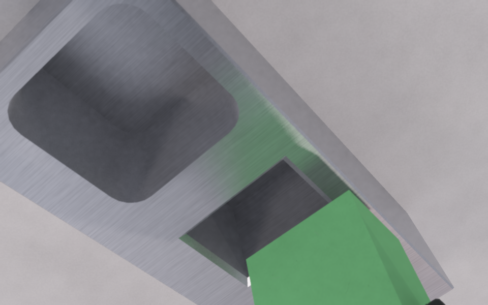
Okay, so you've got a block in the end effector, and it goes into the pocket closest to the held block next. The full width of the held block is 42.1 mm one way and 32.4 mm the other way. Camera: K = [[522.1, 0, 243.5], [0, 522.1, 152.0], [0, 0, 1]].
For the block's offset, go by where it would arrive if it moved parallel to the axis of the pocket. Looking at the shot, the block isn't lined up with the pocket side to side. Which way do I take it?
Left
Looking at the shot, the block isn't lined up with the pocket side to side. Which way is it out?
Right
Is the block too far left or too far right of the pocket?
right
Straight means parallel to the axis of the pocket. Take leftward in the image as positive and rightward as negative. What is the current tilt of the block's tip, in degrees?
-2°
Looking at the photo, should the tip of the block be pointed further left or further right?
It should be pointed further left.
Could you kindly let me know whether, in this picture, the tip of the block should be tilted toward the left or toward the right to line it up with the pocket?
The tip should be tilted toward the left.
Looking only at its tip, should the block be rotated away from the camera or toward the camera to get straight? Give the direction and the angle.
Away from the camera, 2°
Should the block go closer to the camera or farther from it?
Closer
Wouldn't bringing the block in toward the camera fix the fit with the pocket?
Yes
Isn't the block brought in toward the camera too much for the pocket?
No
